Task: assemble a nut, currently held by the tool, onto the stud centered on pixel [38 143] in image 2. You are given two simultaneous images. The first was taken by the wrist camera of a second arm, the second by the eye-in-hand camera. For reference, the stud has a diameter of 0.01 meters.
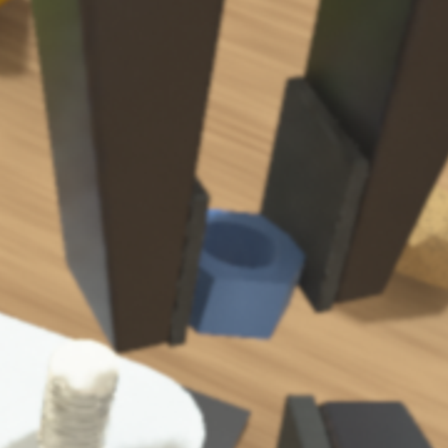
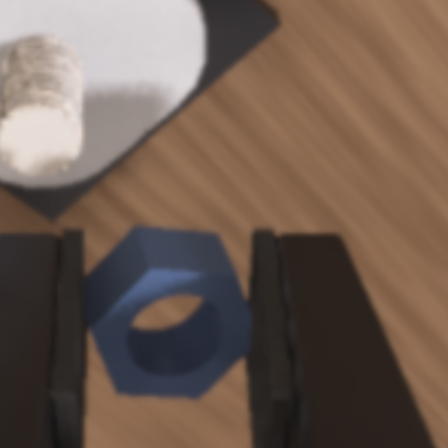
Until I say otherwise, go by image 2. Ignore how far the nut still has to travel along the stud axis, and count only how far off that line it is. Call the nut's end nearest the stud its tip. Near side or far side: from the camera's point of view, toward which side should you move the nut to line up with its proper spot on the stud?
Near side
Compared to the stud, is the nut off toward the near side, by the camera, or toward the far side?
Toward the far side, 8 mm.
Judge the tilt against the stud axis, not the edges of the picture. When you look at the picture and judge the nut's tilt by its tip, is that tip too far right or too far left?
The tip is too far left.
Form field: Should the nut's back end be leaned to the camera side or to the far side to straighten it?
The back end should be leaned 7° to the far side.
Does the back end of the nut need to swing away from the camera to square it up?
Yes
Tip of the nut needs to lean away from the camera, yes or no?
No
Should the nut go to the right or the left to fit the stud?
It should go to the left.
